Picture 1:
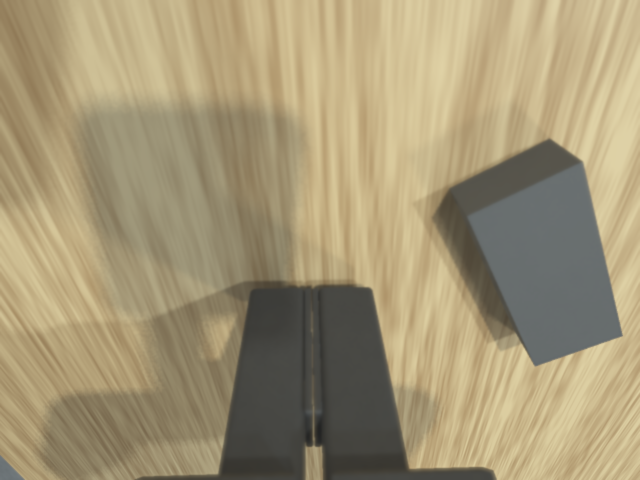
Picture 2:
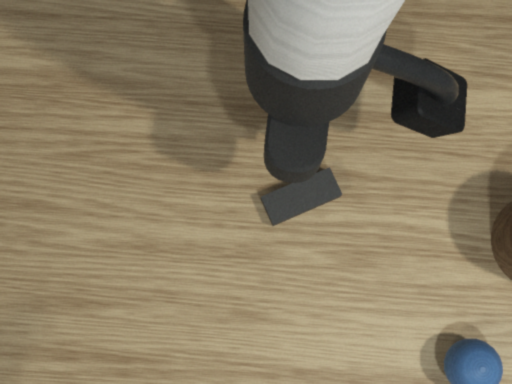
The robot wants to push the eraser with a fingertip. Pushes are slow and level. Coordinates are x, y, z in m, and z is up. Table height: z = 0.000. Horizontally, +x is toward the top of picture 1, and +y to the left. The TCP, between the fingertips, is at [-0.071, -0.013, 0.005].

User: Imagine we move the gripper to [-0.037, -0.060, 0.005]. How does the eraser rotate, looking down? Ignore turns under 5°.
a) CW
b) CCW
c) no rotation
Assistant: a
